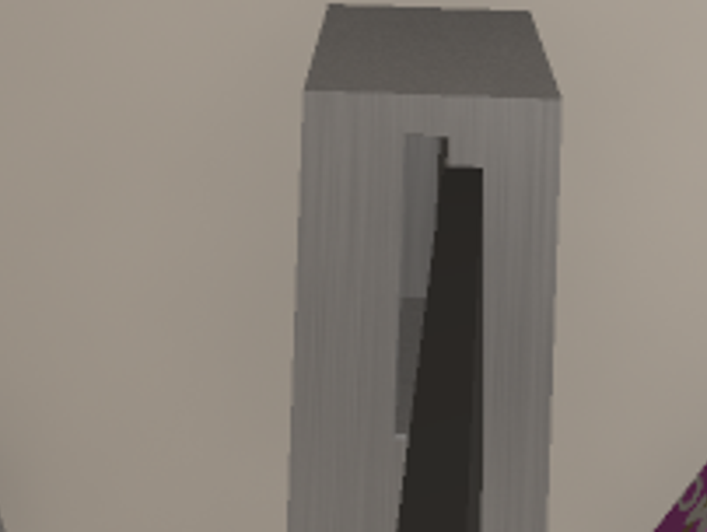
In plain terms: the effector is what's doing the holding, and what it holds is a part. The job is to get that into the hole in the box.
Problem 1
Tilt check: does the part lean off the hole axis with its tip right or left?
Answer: right

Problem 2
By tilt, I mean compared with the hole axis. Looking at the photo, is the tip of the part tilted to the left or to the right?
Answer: To the right.

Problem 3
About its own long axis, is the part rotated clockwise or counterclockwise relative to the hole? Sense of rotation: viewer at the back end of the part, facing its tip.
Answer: counterclockwise

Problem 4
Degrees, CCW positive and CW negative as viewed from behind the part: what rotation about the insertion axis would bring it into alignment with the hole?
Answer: -2.1°

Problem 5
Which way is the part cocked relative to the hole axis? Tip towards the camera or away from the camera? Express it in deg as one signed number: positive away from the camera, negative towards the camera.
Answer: 0.6

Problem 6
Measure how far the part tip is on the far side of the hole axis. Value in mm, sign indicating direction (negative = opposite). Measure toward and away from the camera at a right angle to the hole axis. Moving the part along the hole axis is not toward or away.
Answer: 3.5

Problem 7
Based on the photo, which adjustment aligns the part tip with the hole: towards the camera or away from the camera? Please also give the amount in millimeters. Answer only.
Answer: 3.5 mm towards

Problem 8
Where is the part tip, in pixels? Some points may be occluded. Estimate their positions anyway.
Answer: (462, 316)

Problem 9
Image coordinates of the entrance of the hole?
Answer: (421, 287)

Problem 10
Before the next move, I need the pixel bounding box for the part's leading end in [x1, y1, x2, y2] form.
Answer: [443, 165, 482, 469]

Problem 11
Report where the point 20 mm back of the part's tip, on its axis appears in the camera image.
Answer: (456, 408)

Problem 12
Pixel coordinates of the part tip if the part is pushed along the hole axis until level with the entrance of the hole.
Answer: (462, 307)
